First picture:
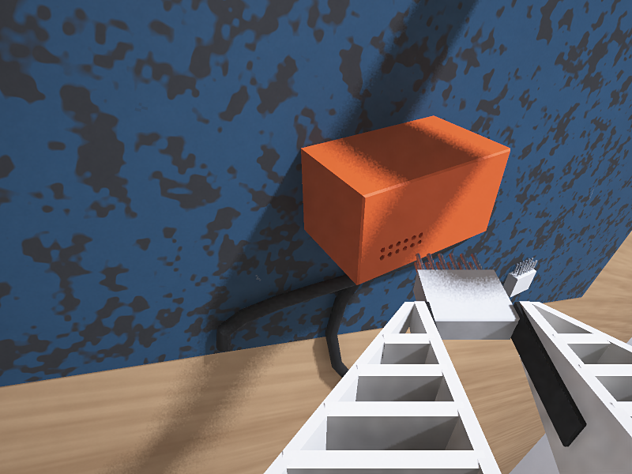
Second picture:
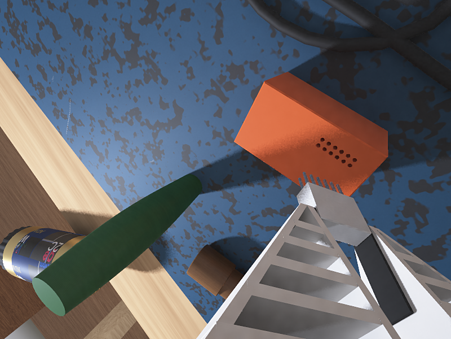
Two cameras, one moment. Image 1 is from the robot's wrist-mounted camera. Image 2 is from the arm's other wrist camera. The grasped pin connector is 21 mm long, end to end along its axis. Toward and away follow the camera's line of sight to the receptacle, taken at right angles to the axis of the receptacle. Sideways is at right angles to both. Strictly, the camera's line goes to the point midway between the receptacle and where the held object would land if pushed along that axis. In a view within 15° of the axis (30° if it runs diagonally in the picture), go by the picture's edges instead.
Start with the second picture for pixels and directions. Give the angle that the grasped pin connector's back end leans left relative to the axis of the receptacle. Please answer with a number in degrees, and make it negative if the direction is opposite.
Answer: -29

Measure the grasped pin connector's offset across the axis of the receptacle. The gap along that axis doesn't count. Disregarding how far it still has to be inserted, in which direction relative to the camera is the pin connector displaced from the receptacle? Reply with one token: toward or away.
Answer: away

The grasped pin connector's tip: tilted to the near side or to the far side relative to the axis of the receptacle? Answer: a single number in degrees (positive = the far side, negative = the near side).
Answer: -7

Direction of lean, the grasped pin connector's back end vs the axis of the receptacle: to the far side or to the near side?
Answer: Far side

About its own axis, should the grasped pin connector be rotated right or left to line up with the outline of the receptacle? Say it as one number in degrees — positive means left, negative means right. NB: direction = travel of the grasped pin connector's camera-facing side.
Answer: 1
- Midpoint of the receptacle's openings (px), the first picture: (401, 246)
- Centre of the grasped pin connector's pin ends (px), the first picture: (444, 259)
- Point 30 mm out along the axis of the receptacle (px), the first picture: (493, 321)
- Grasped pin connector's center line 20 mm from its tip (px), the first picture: (471, 327)
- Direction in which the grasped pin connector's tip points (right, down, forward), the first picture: [0.00, -0.61, 0.79]
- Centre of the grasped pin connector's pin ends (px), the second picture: (318, 181)
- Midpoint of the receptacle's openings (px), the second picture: (336, 152)
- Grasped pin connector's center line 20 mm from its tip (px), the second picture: (338, 230)
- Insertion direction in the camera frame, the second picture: [0.46, -0.39, 0.80]
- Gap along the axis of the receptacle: 14 mm
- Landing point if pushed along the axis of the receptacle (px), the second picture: (326, 165)
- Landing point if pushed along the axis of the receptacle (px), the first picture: (404, 228)

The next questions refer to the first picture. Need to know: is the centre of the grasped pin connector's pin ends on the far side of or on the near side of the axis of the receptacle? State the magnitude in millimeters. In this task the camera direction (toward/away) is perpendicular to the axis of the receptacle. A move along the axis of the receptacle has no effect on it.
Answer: Near side, 4 mm

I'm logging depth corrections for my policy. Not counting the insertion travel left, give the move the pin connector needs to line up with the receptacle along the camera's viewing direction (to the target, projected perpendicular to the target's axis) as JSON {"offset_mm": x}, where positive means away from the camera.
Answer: {"offset_mm": 4}

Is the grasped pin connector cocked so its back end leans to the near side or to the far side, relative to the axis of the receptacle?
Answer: Near side

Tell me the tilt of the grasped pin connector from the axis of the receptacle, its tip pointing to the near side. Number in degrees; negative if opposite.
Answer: -21

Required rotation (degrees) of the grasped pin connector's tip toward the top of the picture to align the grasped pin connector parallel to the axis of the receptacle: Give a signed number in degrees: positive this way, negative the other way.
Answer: -21
